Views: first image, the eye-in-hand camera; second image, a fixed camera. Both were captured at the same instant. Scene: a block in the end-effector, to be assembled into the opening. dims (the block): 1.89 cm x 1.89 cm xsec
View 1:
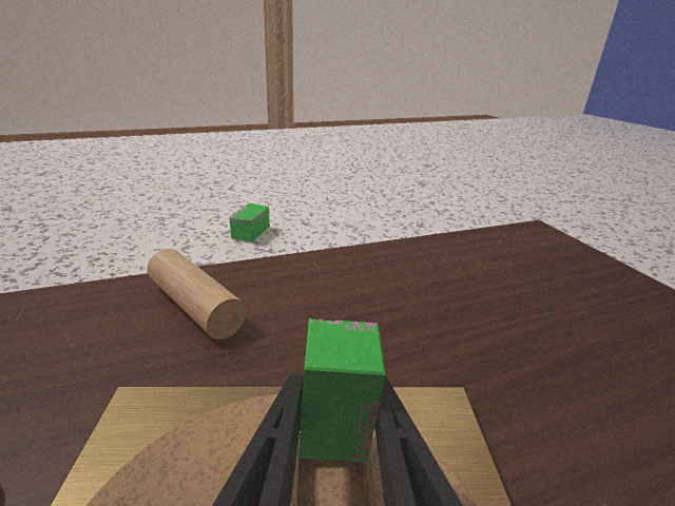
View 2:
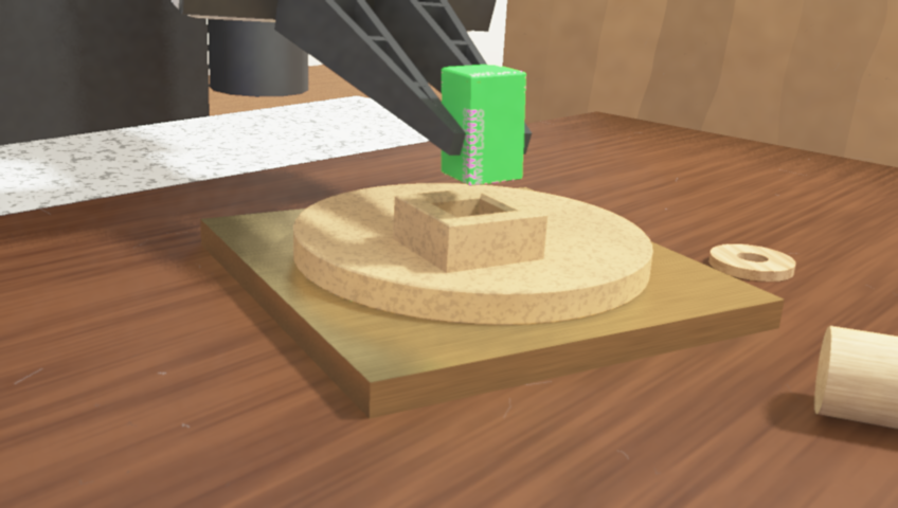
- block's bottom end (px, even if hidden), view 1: (333, 431)
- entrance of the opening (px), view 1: (332, 471)
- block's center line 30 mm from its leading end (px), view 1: (343, 353)
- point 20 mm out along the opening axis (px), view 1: (335, 425)
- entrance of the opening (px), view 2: (469, 204)
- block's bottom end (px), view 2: (481, 176)
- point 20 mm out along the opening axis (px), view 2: (473, 144)
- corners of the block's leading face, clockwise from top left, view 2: (443, 172), (491, 167), (519, 179), (470, 186)
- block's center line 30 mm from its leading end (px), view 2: (483, 81)
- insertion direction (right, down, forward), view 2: [-0.06, 0.95, 0.32]
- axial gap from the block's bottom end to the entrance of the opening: 0.011 m
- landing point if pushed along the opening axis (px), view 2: (478, 208)
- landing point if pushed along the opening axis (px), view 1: (331, 454)

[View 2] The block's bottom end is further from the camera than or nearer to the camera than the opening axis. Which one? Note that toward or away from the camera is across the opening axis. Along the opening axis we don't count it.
nearer

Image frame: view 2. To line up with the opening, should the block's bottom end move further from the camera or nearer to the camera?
further
